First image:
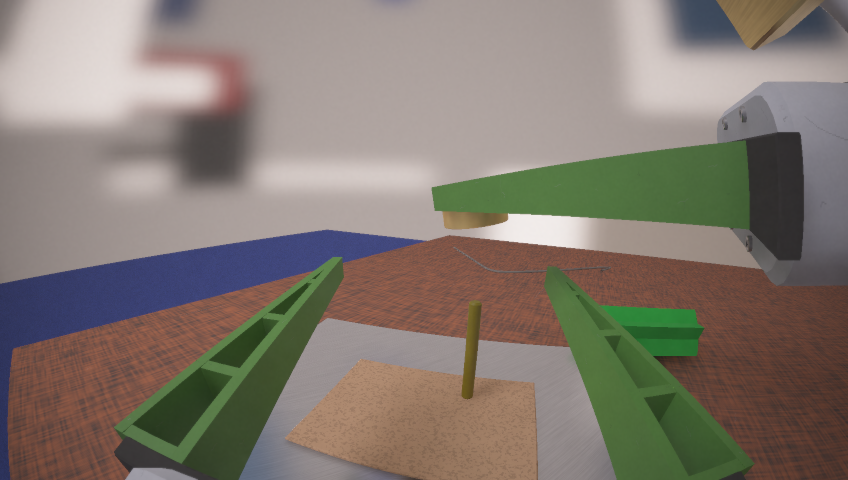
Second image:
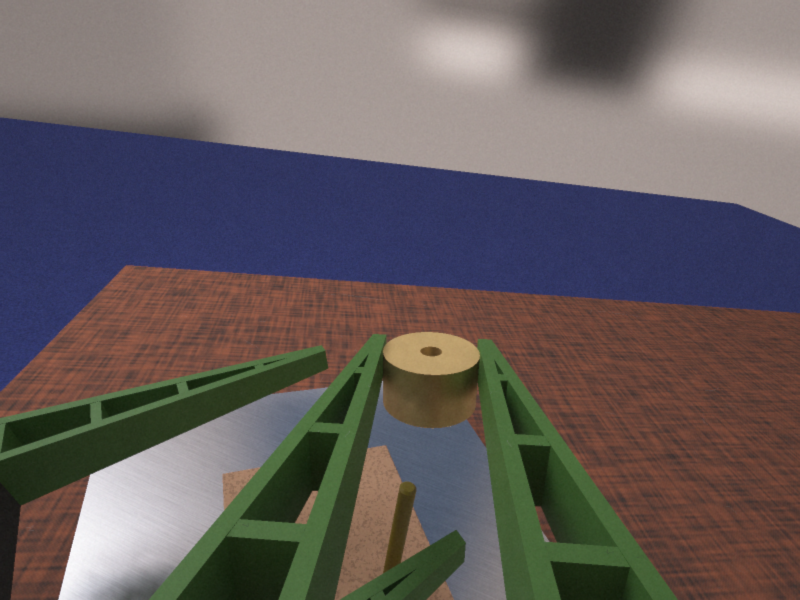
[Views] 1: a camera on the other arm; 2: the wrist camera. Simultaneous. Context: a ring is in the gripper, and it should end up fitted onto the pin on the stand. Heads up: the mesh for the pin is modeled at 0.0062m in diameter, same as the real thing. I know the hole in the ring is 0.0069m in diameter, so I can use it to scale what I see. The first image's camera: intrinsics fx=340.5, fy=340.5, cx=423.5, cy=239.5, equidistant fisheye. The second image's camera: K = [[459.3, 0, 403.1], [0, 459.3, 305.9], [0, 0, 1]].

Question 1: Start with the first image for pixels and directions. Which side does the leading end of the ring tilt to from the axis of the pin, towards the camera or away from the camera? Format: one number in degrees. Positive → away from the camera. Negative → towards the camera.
+3
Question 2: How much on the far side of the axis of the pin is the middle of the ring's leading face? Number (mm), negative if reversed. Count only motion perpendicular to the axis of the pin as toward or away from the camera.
+2.5
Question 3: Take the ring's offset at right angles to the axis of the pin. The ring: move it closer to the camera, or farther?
Closer
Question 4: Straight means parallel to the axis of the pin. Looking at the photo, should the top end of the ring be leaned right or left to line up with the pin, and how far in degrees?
Right, 10°
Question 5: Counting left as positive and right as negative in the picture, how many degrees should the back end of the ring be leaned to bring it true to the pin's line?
-10°
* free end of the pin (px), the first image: (475, 301)
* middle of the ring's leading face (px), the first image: (476, 223)
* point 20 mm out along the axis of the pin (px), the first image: (478, 260)
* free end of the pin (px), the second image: (408, 486)
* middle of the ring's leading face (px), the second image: (429, 401)
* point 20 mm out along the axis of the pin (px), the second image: (416, 445)
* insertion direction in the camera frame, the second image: [-0.14, 0.87, 0.47]
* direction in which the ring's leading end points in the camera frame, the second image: [-0.02, 0.94, 0.35]
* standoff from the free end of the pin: 36.9 mm
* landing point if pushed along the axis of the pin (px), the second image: (412, 480)
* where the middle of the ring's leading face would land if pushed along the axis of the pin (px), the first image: (471, 299)
